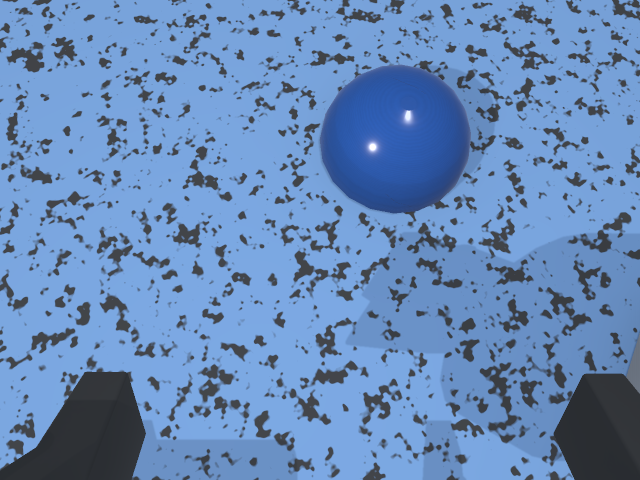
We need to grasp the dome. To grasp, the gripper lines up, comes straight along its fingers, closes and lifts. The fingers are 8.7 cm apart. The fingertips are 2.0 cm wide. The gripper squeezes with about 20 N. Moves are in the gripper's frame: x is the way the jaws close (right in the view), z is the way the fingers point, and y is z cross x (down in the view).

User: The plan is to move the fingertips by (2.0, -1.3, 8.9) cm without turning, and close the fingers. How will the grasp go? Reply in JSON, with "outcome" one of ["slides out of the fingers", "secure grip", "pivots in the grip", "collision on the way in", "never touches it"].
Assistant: {"outcome": "slides out of the fingers"}

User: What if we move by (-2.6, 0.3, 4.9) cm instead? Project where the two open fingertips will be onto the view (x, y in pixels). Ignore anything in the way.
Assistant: (97, 266) and (400, 269)

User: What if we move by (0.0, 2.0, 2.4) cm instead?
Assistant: (178, 374) and (504, 375)
